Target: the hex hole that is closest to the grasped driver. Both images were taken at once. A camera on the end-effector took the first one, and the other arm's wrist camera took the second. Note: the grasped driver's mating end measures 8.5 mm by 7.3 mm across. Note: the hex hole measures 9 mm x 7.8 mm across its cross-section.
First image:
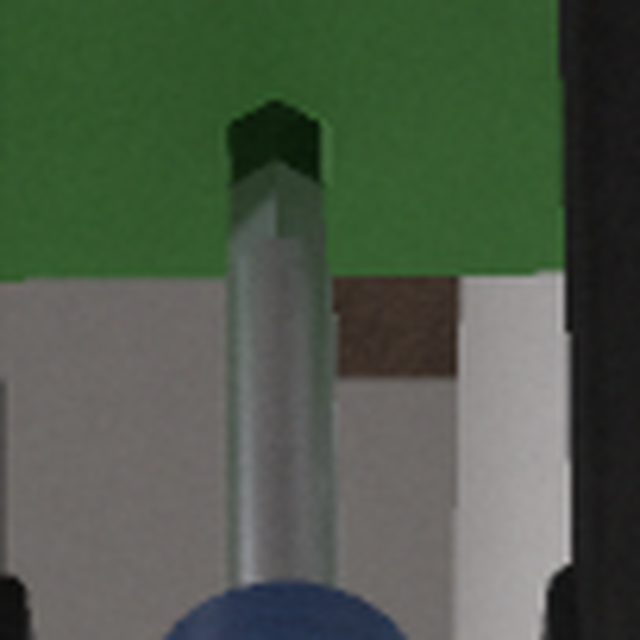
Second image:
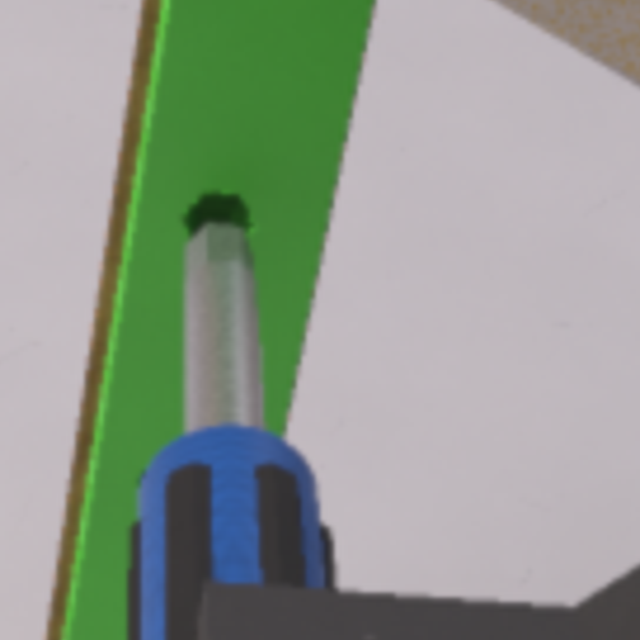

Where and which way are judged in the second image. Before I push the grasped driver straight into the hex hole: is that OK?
Yes. It's lined up and straight, so push it straight in.
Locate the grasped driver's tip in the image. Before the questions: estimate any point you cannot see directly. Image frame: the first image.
(276, 209)
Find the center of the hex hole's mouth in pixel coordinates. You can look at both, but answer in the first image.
(275, 156)
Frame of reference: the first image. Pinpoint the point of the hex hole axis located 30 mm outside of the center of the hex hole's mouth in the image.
(278, 405)
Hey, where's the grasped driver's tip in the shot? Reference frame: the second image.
(219, 249)
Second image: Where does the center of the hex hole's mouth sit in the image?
(218, 222)
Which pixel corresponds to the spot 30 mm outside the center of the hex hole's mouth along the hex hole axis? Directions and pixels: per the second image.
(222, 348)
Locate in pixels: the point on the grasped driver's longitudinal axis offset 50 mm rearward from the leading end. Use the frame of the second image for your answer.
(227, 484)
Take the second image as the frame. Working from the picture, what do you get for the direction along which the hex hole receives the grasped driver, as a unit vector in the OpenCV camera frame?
[0.07, -0.56, 0.83]
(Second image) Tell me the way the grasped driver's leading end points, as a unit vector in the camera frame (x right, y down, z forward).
[0.06, -0.56, 0.83]
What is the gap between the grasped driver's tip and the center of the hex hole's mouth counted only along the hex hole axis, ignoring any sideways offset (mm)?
6.8 mm
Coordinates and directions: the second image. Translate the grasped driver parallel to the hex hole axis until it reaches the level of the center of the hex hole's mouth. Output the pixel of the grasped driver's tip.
(218, 222)
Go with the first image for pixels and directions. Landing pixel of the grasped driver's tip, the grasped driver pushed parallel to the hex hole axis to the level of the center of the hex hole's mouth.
(276, 156)
